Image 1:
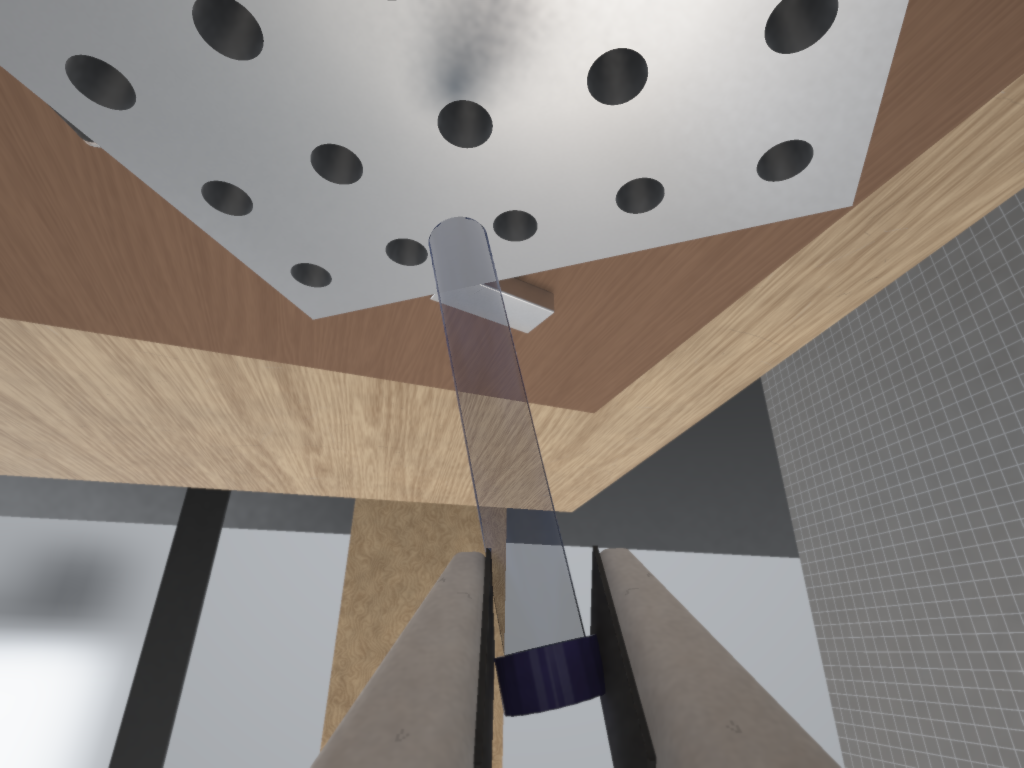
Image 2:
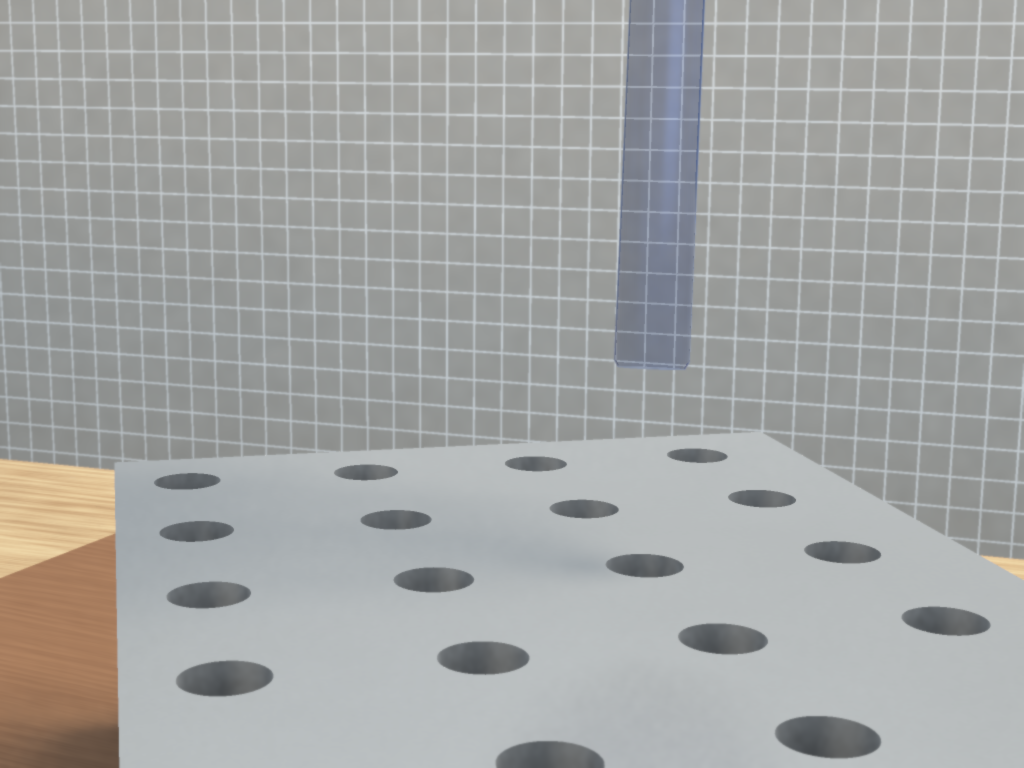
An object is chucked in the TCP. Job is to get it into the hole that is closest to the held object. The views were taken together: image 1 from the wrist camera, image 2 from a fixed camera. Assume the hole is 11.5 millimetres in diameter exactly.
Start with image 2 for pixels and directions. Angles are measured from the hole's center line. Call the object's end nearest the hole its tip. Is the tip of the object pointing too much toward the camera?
Yes

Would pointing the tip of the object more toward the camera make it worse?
Yes

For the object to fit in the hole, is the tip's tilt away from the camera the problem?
No
